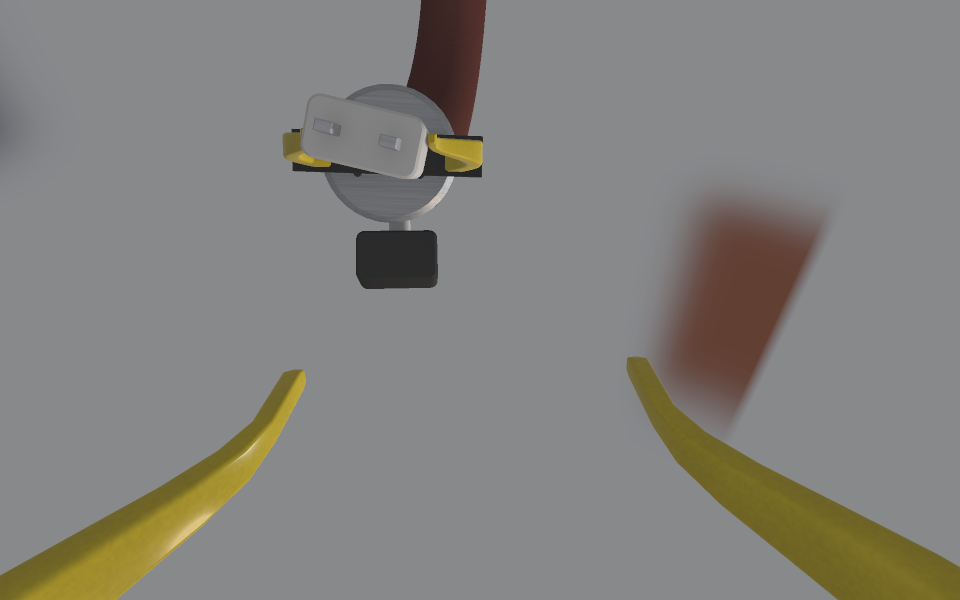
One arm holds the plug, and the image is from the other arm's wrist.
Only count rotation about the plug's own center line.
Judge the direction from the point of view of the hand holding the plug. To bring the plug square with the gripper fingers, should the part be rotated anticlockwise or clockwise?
Clockwise
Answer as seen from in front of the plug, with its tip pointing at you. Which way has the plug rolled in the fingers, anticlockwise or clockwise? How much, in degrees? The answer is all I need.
Clockwise, 11 deg
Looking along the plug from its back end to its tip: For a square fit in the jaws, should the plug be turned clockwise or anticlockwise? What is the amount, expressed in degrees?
Clockwise, 11 deg
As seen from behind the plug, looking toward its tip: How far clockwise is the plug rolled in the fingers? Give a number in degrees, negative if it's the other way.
-11
